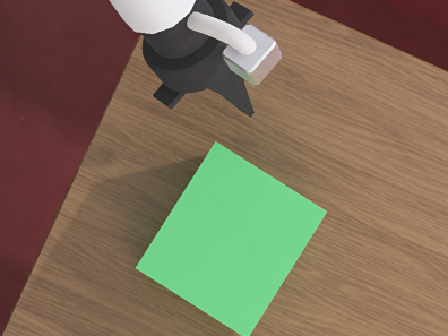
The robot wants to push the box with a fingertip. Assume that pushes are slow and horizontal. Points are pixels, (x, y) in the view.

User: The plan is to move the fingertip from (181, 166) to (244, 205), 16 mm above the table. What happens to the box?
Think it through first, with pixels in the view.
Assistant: In the view, it goes mostly right.
The center of mass is at (228, 241).
The push's line passes above the center of mass.
Pushing right, above the center of mass, turns it clockwise.
Answer: It slides, and turns clockwise by about 25° (seen from above).
